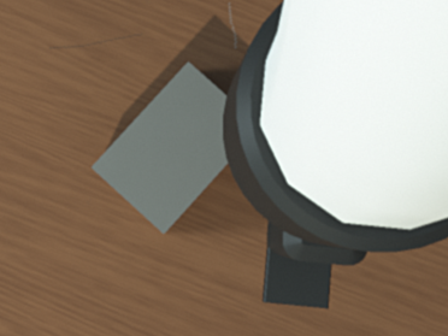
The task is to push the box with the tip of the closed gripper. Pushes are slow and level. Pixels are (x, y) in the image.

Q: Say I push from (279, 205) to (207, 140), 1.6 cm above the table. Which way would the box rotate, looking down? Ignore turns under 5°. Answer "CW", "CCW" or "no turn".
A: CCW
